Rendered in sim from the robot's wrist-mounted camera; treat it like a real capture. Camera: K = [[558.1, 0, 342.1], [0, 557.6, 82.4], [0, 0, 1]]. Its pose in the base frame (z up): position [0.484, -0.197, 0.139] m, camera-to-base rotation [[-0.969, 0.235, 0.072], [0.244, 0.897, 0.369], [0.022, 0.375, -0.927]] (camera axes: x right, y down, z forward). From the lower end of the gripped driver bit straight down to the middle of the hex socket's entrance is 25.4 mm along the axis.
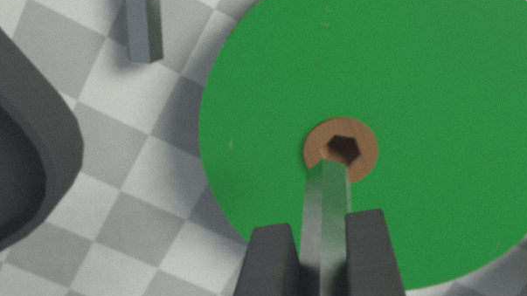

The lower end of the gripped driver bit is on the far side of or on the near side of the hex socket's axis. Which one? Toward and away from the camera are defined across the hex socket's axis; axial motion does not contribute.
Near side

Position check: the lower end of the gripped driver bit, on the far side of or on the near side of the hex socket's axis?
Near side

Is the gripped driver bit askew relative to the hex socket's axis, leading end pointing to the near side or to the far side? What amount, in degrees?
0°

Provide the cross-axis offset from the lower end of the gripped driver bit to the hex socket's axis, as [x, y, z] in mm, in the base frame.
[-0.9, 9.2, 0.0]

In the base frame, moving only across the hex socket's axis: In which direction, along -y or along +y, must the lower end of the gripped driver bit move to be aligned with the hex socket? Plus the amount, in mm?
+y, 9 mm

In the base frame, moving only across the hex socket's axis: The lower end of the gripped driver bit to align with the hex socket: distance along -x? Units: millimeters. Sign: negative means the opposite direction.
1

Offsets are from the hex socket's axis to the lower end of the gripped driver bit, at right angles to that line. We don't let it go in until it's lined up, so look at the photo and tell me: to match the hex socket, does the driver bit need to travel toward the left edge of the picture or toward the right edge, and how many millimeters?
Toward the right edge, 3 mm

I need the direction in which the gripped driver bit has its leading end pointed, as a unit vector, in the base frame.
[0.00, 0.00, -1.00]

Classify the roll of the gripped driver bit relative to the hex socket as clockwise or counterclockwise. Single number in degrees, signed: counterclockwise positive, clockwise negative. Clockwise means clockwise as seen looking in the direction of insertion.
-7

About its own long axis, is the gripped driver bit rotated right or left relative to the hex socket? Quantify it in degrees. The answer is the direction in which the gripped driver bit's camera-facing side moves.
Right, 7°
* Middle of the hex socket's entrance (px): (340, 152)
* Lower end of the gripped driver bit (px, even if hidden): (328, 176)
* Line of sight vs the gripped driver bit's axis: 32°
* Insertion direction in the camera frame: [-0.02, -0.38, 0.93]
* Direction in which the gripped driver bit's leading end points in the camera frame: [-0.02, -0.38, 0.93]
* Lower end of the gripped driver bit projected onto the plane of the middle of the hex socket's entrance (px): (328, 121)
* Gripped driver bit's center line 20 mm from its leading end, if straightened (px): (327, 238)
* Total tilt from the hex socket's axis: 0°
